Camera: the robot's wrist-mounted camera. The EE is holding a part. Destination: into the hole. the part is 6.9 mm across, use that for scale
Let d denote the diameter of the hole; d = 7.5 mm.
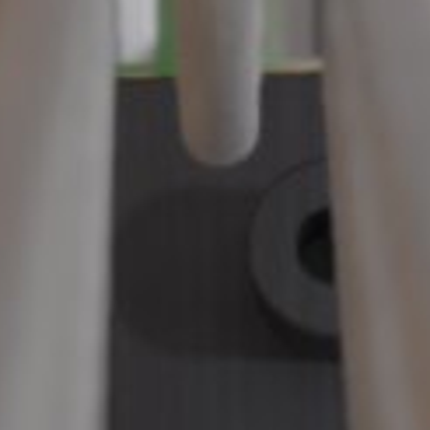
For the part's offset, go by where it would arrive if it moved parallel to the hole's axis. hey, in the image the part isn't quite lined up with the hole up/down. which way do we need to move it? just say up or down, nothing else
down
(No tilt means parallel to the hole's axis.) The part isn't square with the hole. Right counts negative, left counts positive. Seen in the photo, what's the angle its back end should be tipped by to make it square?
3°
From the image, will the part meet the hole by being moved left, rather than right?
No
